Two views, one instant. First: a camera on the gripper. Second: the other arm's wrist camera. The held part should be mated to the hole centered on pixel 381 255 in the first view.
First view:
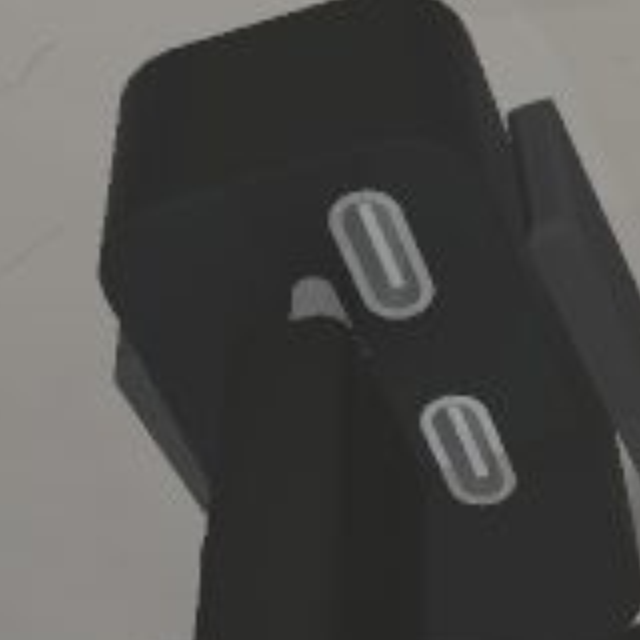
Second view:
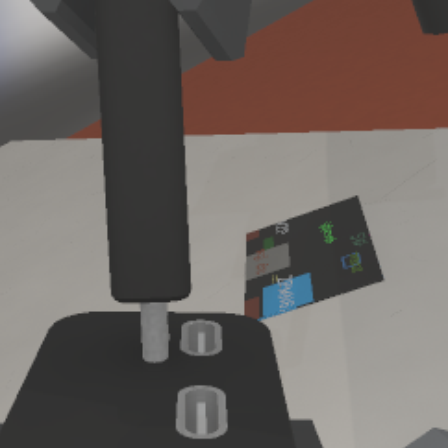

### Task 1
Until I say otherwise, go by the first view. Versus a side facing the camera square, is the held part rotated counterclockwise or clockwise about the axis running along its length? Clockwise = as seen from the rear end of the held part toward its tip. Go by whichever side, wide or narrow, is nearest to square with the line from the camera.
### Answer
counterclockwise

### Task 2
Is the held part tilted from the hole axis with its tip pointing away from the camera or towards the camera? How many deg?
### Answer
0°

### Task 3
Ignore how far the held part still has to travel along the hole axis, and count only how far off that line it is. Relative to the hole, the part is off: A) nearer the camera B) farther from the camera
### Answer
B

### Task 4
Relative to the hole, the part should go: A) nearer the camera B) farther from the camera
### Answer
A

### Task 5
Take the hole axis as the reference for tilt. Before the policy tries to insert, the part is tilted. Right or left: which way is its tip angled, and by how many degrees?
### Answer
Right, 3 degrees

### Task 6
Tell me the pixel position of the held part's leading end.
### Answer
(331, 325)

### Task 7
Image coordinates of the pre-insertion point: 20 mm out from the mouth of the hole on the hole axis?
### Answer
(397, 522)

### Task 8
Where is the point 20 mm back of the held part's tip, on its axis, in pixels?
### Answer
(319, 596)

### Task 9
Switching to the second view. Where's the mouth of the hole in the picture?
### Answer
(201, 337)

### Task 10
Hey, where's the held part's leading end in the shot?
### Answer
(156, 348)

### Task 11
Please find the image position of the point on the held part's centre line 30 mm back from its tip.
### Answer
(140, 50)

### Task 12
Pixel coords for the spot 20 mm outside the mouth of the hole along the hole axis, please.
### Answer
(201, 149)

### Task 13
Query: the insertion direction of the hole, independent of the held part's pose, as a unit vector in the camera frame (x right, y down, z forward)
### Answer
[0.01, 0.99, 0.13]

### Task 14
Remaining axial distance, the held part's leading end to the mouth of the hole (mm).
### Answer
0.3 mm

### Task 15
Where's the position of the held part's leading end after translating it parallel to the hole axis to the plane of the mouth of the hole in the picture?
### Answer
(156, 351)

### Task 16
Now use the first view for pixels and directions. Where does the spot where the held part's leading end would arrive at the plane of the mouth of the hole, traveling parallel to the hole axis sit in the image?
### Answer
(331, 322)
